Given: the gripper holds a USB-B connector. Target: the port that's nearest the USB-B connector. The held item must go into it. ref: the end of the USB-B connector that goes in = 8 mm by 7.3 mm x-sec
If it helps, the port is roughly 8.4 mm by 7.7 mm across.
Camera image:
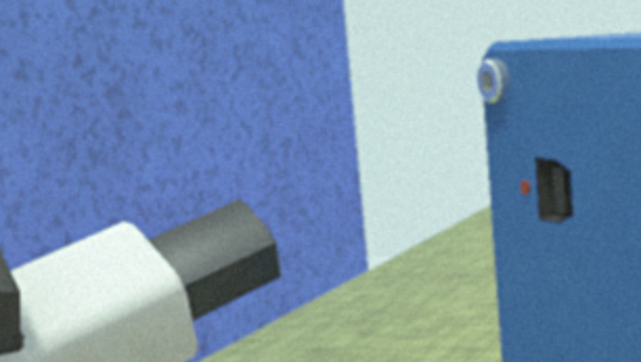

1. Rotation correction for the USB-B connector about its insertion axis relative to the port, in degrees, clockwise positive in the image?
-30
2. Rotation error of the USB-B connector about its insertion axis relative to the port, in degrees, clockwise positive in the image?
+30
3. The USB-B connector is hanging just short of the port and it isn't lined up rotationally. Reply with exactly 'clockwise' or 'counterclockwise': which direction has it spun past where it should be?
clockwise
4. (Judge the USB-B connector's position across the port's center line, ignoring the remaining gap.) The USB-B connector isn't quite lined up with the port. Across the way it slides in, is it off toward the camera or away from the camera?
toward
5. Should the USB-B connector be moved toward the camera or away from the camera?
away from the camera
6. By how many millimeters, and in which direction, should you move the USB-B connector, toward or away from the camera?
3.5 mm away from the camera
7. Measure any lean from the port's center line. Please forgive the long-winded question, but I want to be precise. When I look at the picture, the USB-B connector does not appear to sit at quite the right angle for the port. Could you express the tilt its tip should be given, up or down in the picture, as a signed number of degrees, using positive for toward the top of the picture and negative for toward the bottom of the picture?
-16°
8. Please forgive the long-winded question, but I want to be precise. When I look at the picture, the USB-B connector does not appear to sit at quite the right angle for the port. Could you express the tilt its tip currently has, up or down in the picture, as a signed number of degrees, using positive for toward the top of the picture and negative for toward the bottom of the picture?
+16°
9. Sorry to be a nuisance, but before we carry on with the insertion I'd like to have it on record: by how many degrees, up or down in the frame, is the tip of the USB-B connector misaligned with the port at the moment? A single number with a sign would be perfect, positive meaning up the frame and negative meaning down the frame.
+16°
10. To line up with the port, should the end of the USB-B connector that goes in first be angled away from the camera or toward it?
away
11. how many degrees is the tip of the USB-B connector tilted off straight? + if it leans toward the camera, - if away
+3°
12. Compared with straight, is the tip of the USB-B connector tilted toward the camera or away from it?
The tip is tilted 3° toward the camera.
